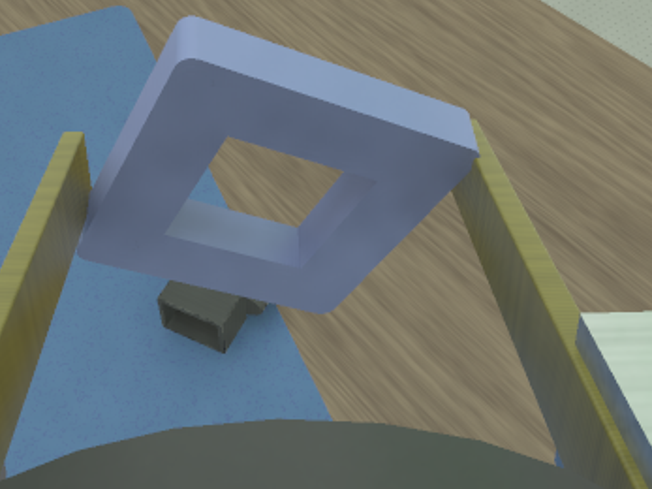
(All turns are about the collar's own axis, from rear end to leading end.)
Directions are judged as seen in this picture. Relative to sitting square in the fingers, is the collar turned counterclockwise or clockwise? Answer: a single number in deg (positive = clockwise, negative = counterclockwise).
27
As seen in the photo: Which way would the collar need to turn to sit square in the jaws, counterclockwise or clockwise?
counterclockwise
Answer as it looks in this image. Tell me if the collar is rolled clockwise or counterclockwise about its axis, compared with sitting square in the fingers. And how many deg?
clockwise, 27 degrees
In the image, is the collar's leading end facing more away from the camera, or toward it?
away
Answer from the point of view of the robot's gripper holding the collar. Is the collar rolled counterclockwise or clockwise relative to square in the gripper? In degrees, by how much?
clockwise, 27 degrees
